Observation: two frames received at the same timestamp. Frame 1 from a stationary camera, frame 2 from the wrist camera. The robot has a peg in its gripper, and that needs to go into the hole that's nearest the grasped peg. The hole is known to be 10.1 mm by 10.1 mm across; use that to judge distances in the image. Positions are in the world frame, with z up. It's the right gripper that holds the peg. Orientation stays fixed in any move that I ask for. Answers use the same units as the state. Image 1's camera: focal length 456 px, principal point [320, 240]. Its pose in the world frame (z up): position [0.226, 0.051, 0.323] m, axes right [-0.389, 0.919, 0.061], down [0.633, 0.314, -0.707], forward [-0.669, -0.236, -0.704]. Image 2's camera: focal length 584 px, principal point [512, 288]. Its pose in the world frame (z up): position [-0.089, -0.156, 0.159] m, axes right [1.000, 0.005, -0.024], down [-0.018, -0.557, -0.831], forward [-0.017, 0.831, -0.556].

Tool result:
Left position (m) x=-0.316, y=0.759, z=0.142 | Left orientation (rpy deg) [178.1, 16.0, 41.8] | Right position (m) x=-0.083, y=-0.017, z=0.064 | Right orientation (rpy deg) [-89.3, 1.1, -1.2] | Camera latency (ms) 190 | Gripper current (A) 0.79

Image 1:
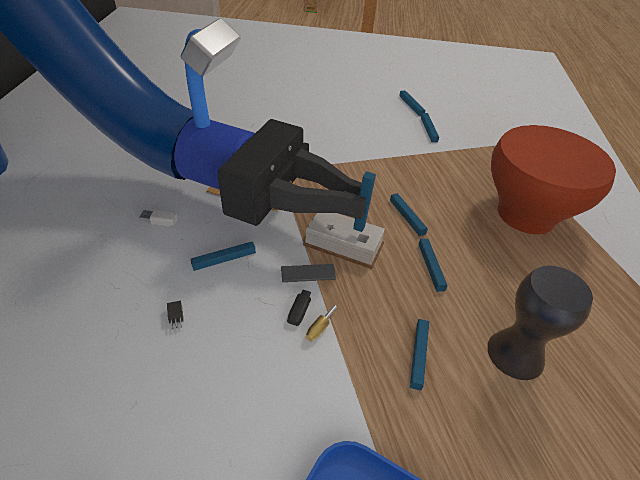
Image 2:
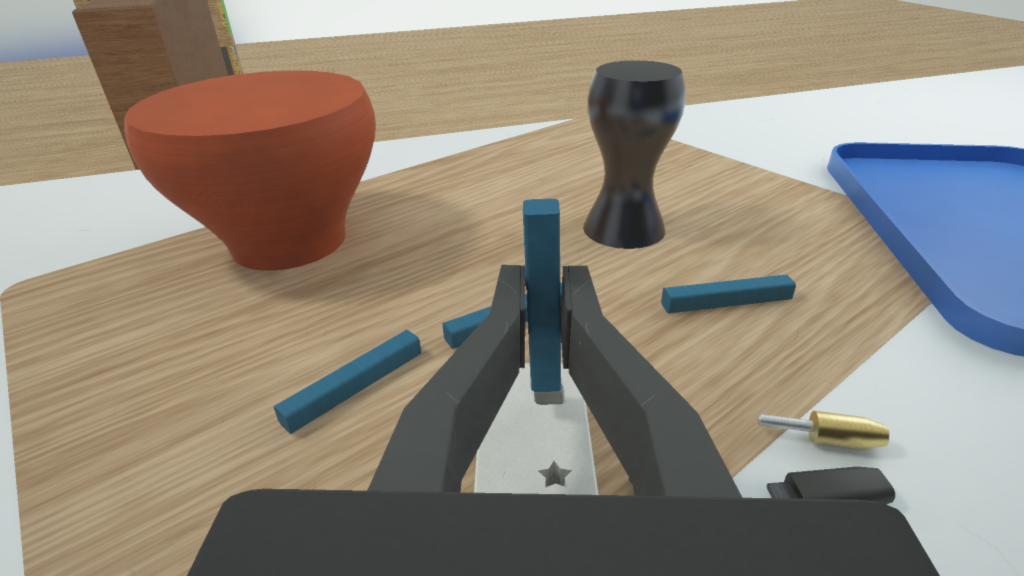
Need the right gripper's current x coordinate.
-0.083 m
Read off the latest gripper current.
0.79 A
